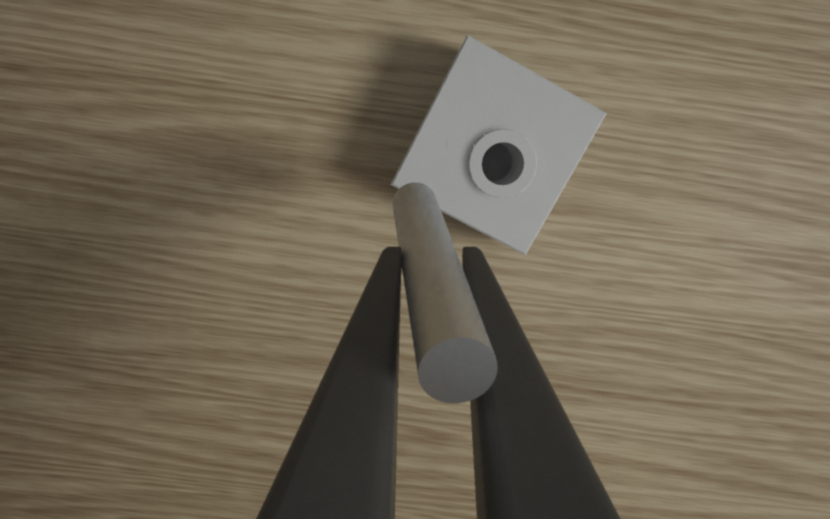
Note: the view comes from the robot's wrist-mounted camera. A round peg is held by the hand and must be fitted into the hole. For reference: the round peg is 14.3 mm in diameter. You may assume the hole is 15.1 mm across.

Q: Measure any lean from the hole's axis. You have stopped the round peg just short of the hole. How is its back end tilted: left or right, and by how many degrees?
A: Right, 5°
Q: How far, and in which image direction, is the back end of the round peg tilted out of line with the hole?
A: 5° to the right
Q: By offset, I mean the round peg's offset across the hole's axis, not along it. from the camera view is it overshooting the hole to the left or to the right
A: to the left
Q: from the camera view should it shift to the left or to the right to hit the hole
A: to the right
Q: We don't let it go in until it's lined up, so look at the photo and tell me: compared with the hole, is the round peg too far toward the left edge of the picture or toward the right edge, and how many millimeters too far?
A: Toward the left edge, 31 mm
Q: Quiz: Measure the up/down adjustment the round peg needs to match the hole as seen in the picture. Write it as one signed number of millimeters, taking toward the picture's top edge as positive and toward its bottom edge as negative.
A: +12 mm
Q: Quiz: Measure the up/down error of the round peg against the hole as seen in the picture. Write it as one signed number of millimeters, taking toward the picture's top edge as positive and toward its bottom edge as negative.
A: -12 mm
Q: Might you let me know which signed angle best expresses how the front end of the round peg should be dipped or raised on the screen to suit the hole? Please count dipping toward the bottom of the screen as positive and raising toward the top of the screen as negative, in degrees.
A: +14°
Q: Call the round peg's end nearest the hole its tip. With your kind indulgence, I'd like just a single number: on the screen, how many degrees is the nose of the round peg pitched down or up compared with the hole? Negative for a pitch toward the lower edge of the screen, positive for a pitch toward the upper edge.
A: +14°
